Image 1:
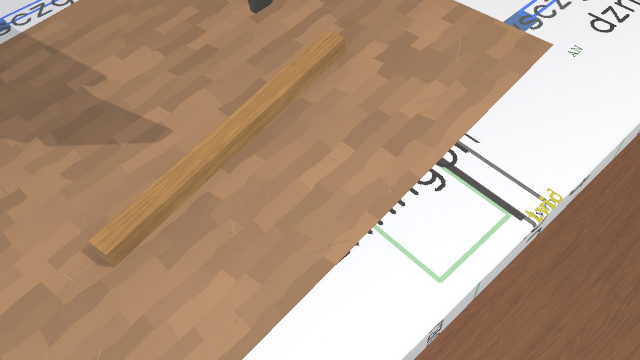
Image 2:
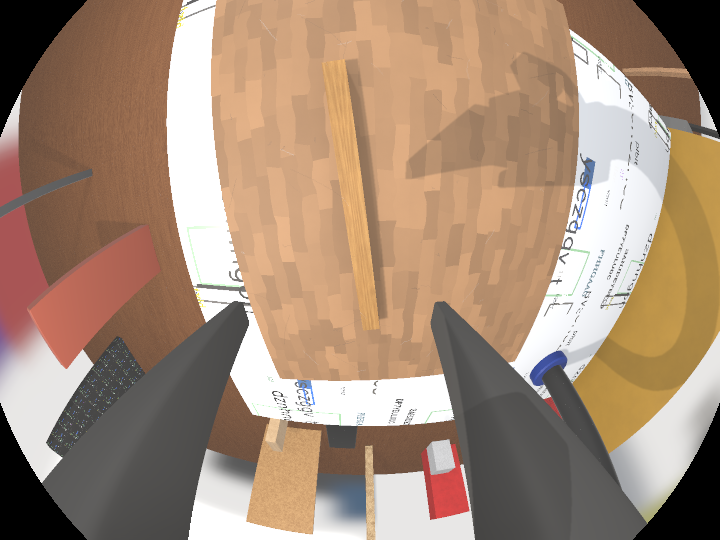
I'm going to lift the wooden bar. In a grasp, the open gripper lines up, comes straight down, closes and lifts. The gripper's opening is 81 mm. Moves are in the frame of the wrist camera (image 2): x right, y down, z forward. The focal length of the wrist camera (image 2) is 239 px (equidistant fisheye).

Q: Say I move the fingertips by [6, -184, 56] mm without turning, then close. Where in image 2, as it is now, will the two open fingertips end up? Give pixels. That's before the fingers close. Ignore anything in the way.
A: [308, 75] and [403, 74]

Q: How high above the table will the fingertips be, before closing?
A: 6 mm

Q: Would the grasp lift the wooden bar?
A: Yes

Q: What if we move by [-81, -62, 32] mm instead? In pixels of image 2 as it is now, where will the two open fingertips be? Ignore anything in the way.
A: [173, 208] and [274, 194]

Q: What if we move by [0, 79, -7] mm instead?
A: [263, 458] and [420, 463]

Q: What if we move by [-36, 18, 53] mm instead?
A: [236, 323] and [351, 327]

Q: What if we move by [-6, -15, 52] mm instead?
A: [274, 276] and [399, 275]

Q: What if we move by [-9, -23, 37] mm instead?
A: [259, 262] and [397, 260]

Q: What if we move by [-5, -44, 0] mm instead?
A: [238, 214] and [421, 209]

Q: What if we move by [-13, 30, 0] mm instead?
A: [228, 371] and [399, 380]

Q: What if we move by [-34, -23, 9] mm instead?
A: [199, 261] and [352, 258]
